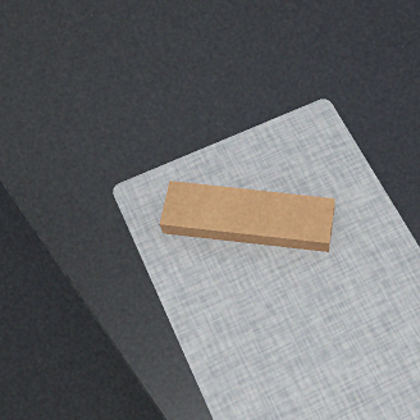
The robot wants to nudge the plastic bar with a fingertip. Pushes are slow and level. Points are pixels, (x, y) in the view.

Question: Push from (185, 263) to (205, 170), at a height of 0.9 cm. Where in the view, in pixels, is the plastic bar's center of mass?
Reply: (248, 216)

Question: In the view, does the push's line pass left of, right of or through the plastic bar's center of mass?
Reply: Left of it

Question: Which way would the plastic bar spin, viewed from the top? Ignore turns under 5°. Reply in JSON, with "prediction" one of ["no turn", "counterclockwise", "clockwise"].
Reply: {"prediction": "clockwise"}
